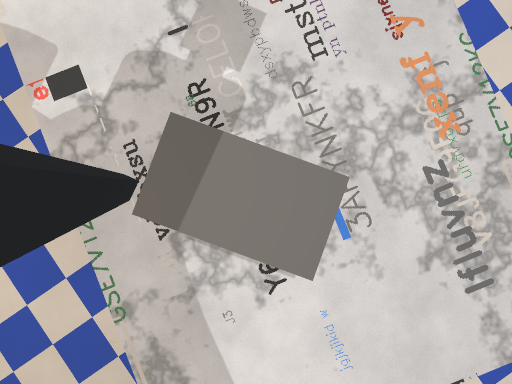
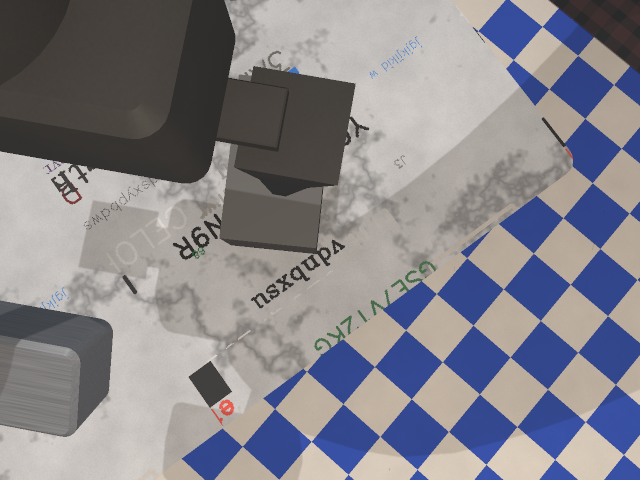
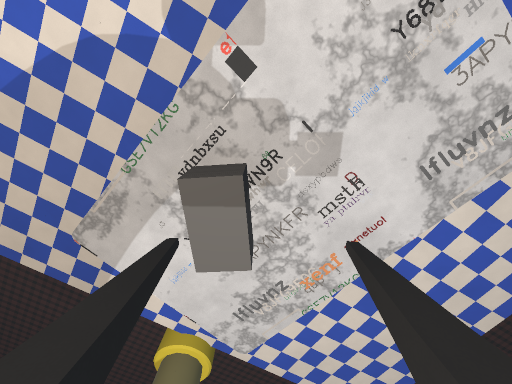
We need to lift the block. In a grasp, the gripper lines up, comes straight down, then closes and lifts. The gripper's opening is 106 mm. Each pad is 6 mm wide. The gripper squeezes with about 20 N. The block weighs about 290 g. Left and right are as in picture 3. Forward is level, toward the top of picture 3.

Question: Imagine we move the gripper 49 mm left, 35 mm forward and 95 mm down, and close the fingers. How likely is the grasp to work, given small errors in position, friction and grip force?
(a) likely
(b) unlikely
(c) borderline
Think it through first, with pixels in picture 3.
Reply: Open fingertips: [160, 158] and [266, 158]
Their height above the table: 26 mm
Way in: clear.
Between the pads: nothing. They close 7 mm to the side of it.
Answer: b

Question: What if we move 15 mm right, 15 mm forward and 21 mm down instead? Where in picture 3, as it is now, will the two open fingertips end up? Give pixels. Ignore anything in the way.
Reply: [207, 207] and [359, 209]

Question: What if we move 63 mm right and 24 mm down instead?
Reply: [275, 224] and [422, 226]

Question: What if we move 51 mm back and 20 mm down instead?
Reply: [195, 282] and [327, 285]

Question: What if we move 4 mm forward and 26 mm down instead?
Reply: [190, 217] and [334, 219]

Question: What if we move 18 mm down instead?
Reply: [187, 227] and [336, 229]

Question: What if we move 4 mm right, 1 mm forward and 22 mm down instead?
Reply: [194, 223] and [340, 225]

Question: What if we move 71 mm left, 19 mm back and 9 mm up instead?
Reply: [67, 273] and [232, 277]

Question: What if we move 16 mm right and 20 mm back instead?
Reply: [206, 267] and [367, 270]
